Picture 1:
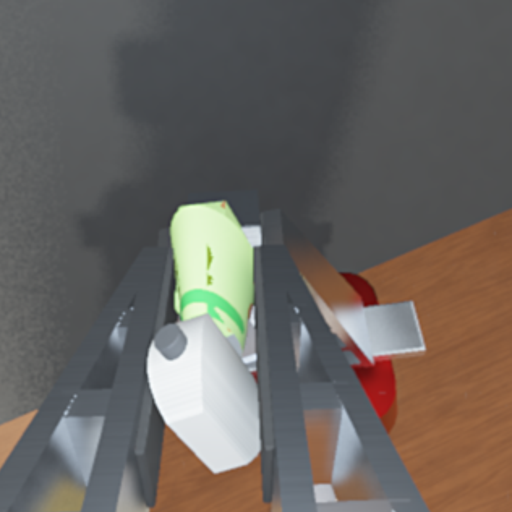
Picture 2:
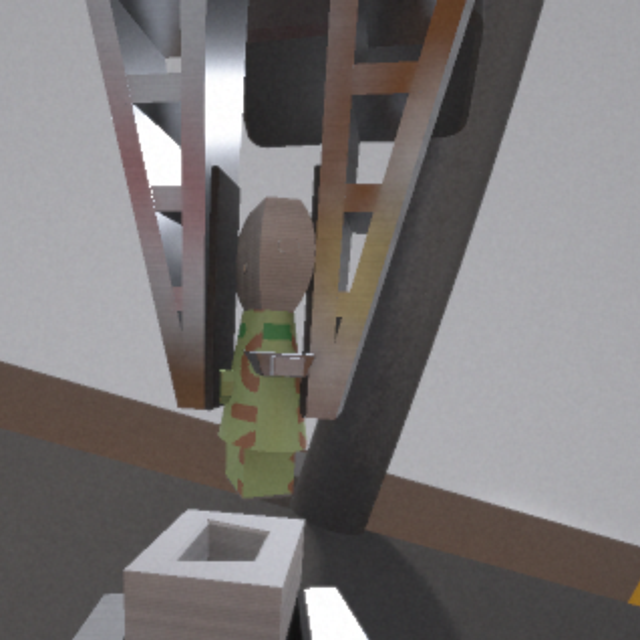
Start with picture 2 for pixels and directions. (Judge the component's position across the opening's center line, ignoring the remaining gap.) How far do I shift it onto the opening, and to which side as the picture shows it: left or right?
4.1 mm to the left
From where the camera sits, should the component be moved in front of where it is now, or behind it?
in front
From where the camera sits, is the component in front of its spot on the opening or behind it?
behind
